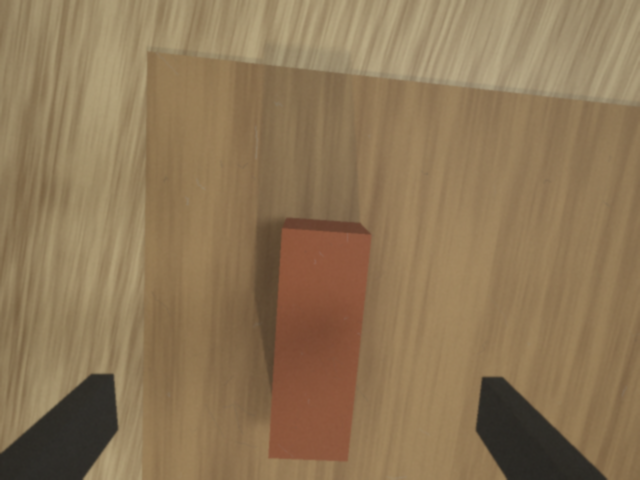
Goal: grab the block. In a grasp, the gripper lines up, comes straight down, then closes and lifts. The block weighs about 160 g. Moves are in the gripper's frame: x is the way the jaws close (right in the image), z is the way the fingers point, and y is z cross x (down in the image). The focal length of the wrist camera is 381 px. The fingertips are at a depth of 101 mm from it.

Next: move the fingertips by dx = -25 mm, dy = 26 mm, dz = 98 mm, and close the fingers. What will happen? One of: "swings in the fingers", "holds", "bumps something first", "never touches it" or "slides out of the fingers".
bumps something first

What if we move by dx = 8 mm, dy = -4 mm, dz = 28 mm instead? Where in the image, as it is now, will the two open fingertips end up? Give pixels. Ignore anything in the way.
(181, 340) and (466, 343)

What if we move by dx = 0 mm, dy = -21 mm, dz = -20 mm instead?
(59, 367) and (532, 371)

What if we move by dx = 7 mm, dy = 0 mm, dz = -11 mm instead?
(124, 430) and (526, 431)

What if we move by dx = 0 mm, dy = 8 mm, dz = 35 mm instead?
(166, 364) and (433, 366)
